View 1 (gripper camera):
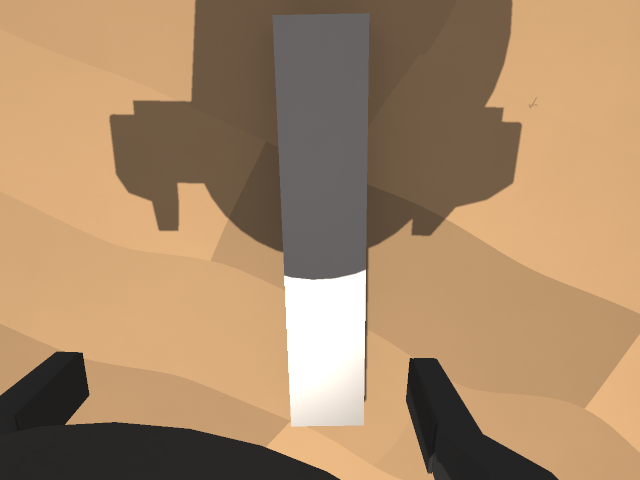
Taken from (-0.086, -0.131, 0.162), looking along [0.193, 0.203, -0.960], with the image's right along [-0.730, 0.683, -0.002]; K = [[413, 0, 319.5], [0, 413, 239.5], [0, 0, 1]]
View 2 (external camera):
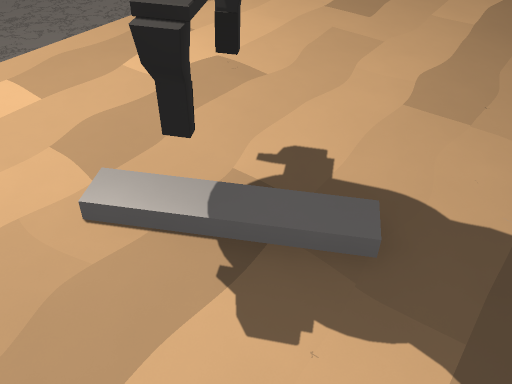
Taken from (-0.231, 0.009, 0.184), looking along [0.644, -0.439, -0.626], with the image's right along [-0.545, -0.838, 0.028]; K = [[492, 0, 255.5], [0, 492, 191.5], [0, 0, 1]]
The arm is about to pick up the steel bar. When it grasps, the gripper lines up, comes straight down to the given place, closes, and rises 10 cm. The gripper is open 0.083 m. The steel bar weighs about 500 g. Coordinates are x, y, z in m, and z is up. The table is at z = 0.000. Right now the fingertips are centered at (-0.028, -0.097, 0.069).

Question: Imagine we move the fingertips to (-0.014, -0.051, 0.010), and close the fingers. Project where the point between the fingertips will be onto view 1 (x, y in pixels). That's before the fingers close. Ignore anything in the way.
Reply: (325, 381)

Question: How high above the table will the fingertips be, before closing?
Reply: 0.010 m

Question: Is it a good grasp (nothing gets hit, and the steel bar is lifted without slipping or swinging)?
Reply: No.
